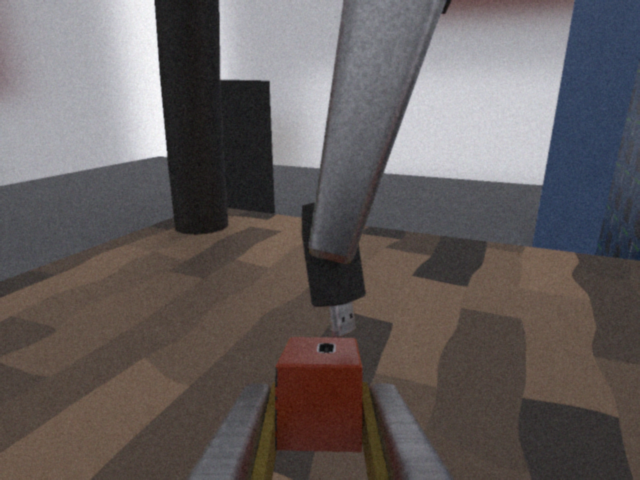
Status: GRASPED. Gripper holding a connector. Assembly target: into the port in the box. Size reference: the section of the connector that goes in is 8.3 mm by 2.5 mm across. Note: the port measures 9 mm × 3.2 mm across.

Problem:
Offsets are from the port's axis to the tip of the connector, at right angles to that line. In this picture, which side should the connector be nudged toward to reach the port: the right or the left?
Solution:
It should be nudged toward the left.
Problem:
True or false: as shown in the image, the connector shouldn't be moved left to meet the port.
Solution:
False
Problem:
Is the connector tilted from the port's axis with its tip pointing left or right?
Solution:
right
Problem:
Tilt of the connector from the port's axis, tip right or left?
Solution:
right
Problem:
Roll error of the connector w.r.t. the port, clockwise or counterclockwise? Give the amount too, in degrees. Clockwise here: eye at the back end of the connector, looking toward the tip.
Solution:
clockwise, 29 degrees
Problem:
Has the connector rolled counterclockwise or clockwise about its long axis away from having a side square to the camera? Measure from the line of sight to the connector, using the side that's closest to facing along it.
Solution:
clockwise
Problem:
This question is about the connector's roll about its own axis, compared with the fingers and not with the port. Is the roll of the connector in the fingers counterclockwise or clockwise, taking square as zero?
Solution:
clockwise
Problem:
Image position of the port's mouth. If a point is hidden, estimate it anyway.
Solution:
(326, 347)
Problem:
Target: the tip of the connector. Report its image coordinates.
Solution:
(344, 333)
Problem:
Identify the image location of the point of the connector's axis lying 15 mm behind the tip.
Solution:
(334, 264)
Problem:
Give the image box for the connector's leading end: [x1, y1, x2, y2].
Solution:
[332, 328, 356, 337]
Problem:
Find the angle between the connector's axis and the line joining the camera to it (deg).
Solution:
78 degrees
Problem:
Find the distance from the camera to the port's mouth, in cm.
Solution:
9.6 cm
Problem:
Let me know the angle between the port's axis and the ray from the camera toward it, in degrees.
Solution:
77 degrees
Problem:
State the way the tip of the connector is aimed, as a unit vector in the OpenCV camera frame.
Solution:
[0.14, 0.99, -0.01]
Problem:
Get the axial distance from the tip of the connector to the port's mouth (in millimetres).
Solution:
3.3 mm
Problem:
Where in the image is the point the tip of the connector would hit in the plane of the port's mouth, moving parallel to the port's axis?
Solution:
(344, 348)
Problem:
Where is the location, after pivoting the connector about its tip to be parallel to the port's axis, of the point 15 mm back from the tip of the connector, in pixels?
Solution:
(344, 263)
